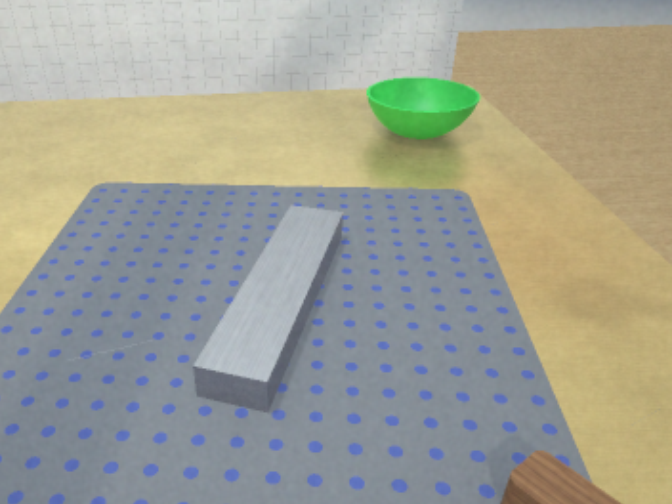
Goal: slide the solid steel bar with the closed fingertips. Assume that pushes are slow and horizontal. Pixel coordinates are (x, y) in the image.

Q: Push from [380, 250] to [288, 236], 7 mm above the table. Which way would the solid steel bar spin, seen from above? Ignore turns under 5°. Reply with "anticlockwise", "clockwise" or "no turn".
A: anticlockwise
